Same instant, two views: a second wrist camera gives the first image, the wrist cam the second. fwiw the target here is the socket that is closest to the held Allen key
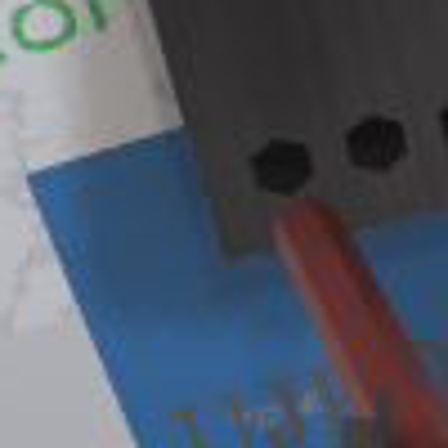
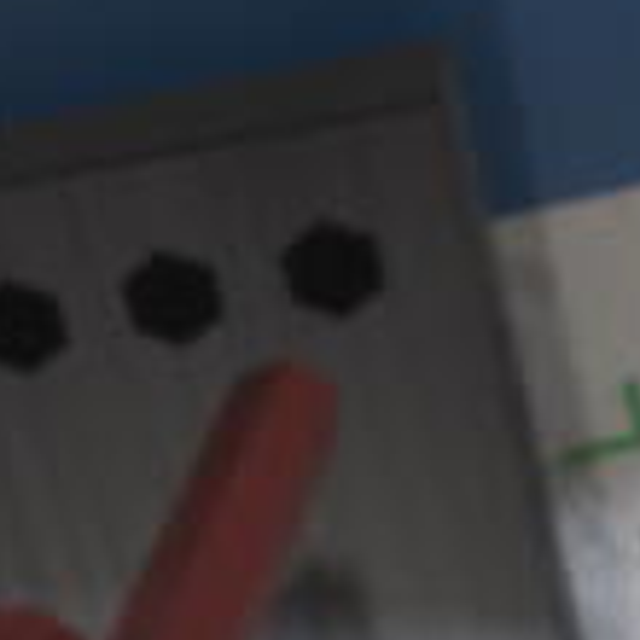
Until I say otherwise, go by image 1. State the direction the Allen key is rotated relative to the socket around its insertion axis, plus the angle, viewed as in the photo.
clockwise, 14°
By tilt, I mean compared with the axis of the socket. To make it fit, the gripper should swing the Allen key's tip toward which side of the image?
Right
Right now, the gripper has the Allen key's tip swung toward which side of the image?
Left
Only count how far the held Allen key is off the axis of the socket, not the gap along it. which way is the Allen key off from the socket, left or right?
right
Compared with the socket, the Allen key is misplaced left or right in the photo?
Right
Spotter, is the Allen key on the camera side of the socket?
Yes
